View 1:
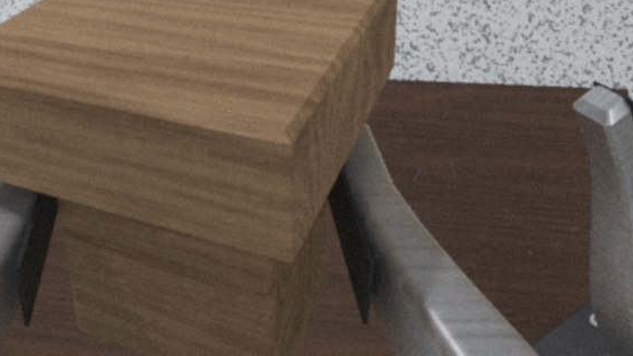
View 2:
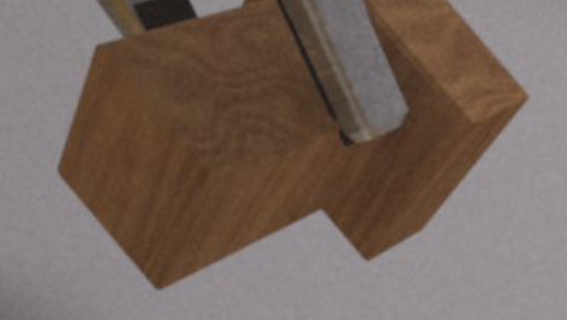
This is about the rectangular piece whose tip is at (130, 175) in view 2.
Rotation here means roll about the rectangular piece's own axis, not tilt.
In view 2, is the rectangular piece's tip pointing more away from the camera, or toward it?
Toward

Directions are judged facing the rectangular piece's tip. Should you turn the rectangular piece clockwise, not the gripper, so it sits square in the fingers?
Yes

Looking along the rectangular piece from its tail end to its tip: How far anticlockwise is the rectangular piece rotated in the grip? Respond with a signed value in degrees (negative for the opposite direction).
-27

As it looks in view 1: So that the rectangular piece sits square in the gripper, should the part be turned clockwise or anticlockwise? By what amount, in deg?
Anticlockwise, 27°

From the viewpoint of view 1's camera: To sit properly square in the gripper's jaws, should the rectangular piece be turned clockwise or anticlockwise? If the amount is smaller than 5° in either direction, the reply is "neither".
Anticlockwise
